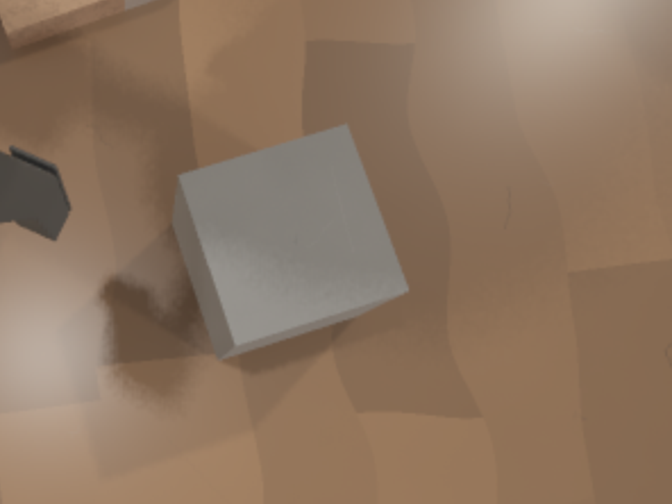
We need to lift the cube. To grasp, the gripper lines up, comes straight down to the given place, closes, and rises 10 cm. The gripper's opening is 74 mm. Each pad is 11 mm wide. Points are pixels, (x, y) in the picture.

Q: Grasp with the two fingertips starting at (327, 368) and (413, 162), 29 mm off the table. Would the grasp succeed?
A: No.
